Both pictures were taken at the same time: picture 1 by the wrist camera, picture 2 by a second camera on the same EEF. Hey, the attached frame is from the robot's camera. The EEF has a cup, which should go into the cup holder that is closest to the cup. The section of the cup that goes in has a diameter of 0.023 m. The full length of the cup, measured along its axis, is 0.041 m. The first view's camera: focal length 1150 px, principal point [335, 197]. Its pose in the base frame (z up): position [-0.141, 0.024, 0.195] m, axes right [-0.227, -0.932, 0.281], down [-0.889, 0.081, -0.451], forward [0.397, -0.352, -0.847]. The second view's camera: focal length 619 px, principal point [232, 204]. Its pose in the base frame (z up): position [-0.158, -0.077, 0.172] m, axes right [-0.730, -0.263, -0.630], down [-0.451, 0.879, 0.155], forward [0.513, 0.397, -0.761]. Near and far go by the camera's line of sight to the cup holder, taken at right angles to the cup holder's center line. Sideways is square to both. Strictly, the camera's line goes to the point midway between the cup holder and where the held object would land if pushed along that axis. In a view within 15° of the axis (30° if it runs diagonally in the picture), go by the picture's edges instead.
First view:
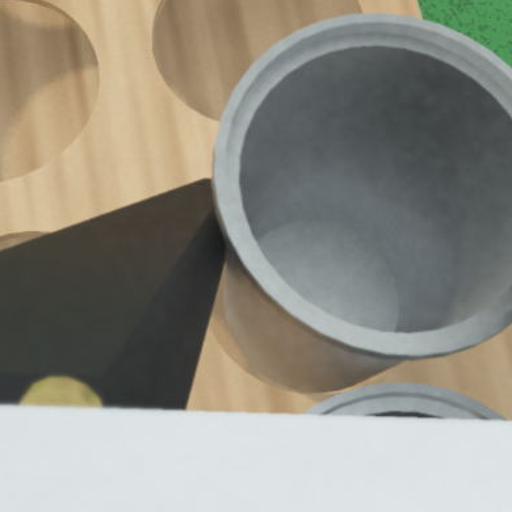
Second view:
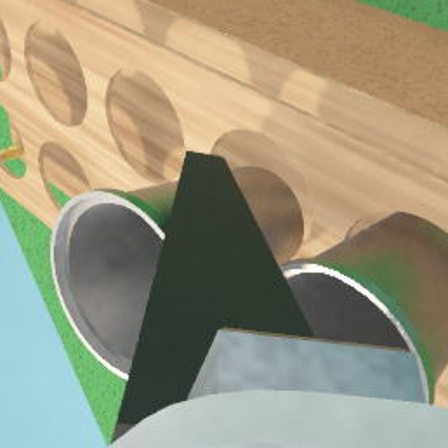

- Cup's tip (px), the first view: [315, 301]
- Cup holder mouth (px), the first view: [318, 278]
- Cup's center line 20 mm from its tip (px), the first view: [349, 249]
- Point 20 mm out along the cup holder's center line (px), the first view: [317, 218]
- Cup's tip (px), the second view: [257, 217]
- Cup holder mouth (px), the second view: [256, 195]
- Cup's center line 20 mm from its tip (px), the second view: [198, 248]
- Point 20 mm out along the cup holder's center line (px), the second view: [191, 233]
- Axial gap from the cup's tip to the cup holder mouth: 4.6 mm
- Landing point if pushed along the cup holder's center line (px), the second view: [271, 209]
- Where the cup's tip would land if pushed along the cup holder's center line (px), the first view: [315, 313]
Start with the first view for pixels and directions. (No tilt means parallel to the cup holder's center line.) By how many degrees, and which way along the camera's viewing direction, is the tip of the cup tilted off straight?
2° away from the camera
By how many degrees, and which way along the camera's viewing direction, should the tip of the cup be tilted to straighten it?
2° toward the camera
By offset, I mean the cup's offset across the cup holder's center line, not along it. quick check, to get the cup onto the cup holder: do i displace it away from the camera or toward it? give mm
away from the camera, 4.7 mm
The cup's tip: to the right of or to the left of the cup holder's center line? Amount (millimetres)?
Left, 0.4 mm
